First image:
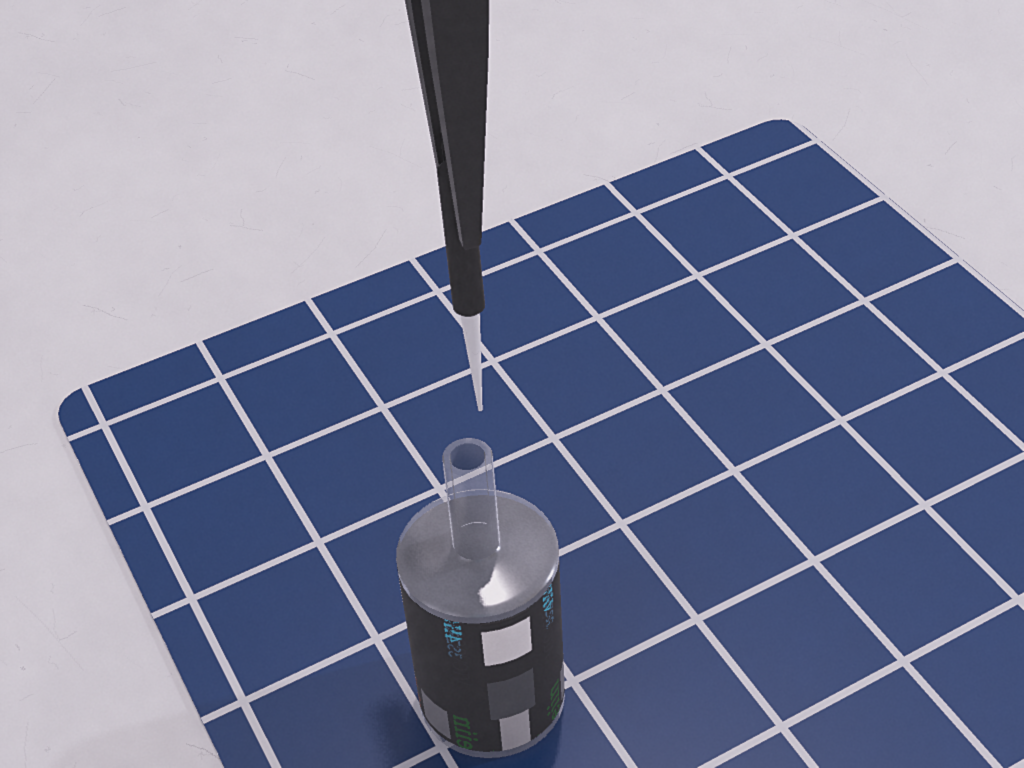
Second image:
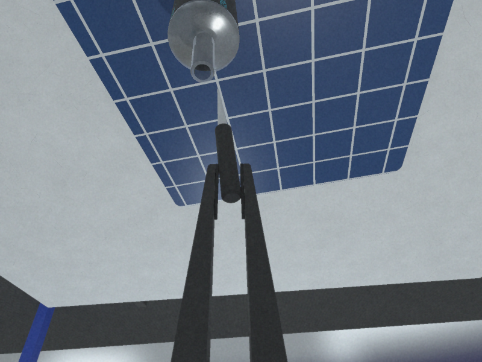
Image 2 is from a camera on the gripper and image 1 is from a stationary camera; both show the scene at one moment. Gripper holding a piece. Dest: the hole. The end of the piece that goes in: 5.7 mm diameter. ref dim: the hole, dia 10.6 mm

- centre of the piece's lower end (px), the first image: (480, 409)
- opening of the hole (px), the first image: (467, 456)
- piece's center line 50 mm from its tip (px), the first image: (465, 276)
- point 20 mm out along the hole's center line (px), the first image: (462, 409)
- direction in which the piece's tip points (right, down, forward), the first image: [0.07, 0.74, 0.67]
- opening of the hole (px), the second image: (202, 72)
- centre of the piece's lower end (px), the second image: (218, 89)
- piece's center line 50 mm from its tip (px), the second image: (224, 143)
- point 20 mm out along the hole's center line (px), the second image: (201, 90)
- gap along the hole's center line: 8.1 mm
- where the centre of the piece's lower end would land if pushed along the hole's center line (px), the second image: (218, 82)
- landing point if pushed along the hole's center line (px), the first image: (482, 428)

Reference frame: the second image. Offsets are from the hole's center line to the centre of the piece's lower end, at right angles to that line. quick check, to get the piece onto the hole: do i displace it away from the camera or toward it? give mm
toward the camera, 6.5 mm

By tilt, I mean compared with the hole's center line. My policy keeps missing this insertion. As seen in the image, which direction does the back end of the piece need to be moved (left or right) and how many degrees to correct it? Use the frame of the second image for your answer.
Left, 3 degrees

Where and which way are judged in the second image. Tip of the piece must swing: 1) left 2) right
2

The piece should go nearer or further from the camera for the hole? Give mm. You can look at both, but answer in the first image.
Nearer, 10.6 mm.

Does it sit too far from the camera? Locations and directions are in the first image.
Yes.
